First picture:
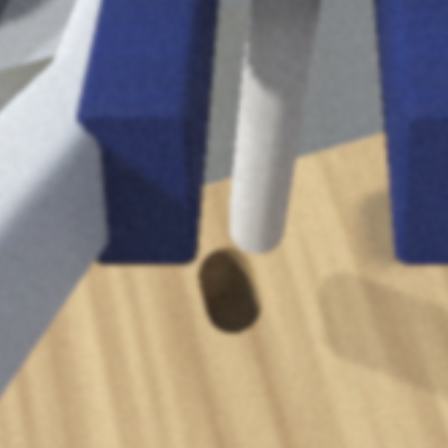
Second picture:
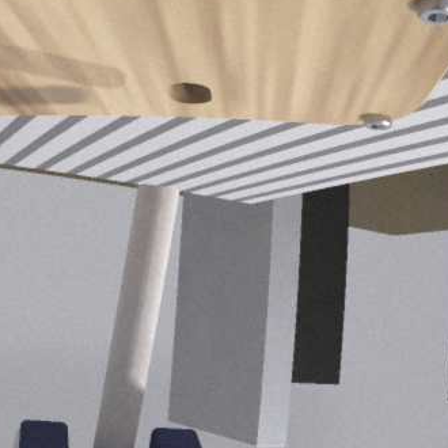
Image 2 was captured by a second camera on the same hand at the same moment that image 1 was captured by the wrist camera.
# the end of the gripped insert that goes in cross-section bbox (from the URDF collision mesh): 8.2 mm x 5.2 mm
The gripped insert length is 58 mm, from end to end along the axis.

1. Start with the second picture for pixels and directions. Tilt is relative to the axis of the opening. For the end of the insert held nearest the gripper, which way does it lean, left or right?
left
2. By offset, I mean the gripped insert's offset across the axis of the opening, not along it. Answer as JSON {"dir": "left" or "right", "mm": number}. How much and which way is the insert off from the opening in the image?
{"dir": "left", "mm": 3.5}
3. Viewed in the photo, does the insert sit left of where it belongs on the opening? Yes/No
Yes
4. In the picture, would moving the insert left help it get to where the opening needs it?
No
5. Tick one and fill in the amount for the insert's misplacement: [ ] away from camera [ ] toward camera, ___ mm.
Away from camera, 1.9 mm
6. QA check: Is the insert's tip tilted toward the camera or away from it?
The tip is tilted 6° toward the camera.
